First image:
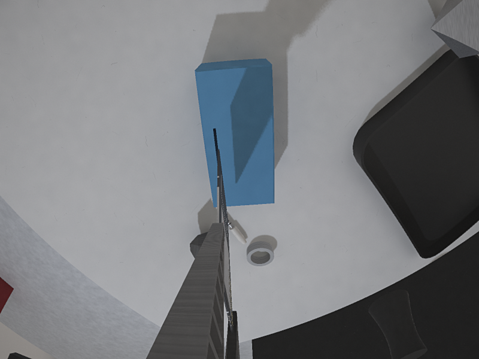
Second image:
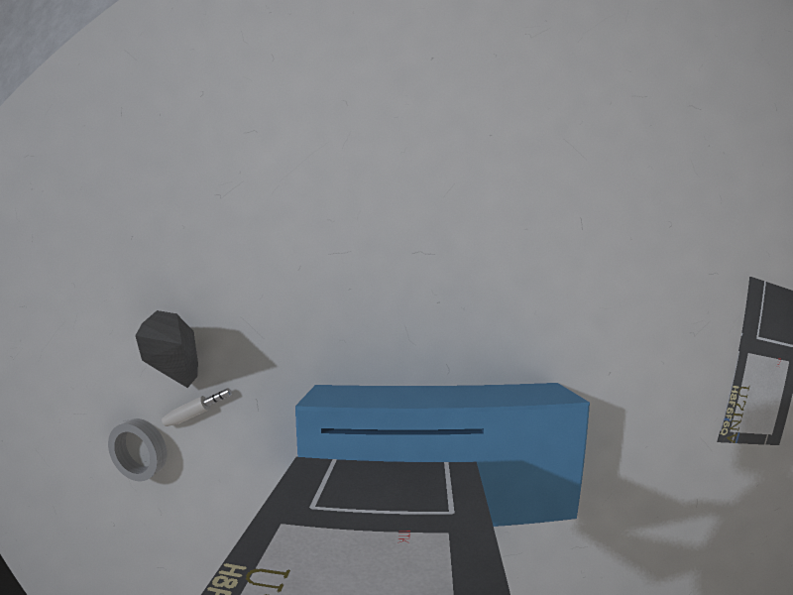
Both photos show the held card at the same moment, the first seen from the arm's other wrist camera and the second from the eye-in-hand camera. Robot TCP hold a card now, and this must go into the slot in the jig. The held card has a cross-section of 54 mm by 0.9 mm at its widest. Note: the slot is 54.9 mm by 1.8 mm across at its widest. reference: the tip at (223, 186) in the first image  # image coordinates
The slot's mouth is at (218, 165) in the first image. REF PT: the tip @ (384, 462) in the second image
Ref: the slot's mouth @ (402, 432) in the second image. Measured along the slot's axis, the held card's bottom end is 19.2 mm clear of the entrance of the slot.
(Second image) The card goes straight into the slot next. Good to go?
No. Tilt the card's tail end 2 deg to the right and 3 deg nearer to the camera, pivoting on its tip. Shift the card 5 mm to the right and 4 mm nearer to the camera. Then push it straight in.
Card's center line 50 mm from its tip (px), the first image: (224, 244)
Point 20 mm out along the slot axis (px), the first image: (217, 180)
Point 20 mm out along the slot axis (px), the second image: (402, 453)
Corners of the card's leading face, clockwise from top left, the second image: (300, 456), (471, 461), (471, 464), (300, 459)
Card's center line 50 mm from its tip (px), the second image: (363, 563)
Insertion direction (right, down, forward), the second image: [0.02, -0.02, 1.00]
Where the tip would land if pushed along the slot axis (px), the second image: (387, 441)
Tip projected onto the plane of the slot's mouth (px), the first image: (224, 171)
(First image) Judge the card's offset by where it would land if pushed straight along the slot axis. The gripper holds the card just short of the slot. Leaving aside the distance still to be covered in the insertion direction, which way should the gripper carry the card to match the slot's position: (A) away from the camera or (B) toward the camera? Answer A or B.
B
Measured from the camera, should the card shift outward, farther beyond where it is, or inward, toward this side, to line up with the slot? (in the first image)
Inward
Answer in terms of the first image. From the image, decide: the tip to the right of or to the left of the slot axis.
Right
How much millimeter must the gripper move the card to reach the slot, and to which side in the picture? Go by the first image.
4 mm to the left
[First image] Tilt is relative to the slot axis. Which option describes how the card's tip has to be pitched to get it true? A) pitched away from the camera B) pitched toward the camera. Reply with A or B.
A
